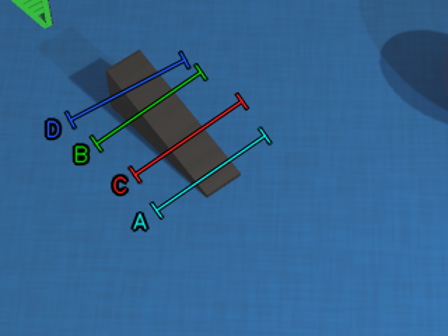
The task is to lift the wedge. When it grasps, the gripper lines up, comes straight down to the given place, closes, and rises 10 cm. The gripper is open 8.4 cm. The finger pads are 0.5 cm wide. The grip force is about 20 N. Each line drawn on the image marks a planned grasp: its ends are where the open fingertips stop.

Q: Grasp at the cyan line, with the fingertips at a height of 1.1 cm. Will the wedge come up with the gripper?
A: No
